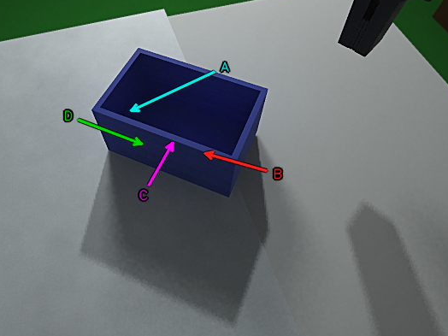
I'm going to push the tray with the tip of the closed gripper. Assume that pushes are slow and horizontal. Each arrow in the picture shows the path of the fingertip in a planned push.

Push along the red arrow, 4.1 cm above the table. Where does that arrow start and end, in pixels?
From (266, 170) to (205, 153)

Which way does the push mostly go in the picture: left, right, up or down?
left

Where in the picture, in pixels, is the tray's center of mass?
(183, 125)

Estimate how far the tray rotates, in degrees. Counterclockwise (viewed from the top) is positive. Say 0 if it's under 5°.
-20
